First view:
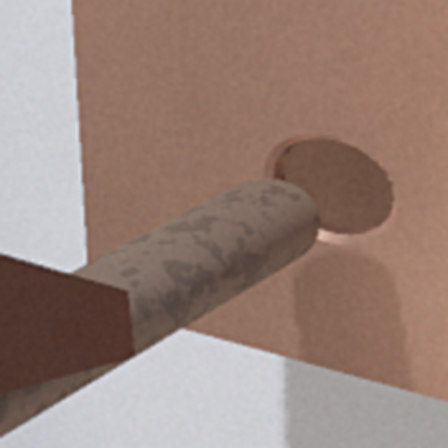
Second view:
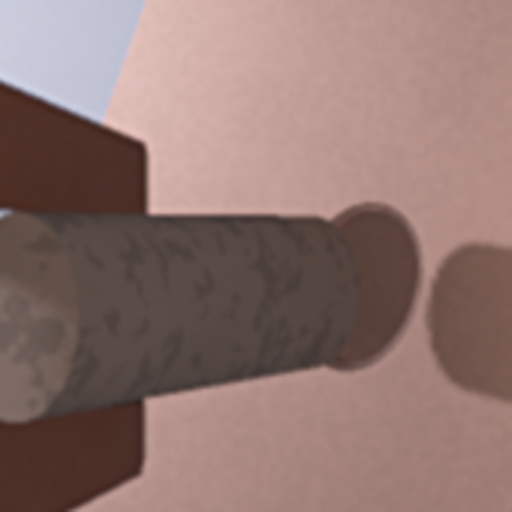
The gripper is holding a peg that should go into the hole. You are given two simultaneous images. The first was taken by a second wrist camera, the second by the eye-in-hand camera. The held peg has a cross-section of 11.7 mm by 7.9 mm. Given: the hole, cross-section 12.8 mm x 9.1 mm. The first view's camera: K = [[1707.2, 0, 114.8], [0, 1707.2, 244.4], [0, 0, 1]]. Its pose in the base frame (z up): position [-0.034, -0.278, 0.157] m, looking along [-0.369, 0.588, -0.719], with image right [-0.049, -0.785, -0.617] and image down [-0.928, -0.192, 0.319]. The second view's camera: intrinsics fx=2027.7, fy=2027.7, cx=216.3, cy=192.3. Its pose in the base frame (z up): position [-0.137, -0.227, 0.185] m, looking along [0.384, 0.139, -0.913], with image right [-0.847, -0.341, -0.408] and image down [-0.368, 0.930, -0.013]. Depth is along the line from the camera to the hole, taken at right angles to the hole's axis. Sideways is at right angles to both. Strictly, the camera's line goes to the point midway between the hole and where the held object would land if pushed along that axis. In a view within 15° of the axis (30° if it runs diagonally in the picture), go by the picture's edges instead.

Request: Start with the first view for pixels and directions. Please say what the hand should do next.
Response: Turn the peg 21° clockwise, as seen from its rear end. Then push it straight in.
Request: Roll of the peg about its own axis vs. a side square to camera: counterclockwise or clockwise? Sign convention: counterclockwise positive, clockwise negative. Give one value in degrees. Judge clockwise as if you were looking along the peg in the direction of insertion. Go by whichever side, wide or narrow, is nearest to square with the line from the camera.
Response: -14
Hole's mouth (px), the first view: (328, 189)
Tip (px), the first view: (265, 223)
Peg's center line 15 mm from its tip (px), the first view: (161, 281)
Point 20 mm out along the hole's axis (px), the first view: (200, 260)
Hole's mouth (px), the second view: (358, 287)
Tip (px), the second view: (310, 291)
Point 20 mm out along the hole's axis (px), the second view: (261, 295)
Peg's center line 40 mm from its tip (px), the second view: (56, 313)
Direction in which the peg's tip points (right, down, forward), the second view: [0.41, 0.01, 0.91]
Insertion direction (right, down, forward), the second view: [0.41, 0.01, 0.91]
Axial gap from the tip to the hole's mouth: 10.2 mm
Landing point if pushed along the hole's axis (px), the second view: (357, 287)
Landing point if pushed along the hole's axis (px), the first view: (327, 188)
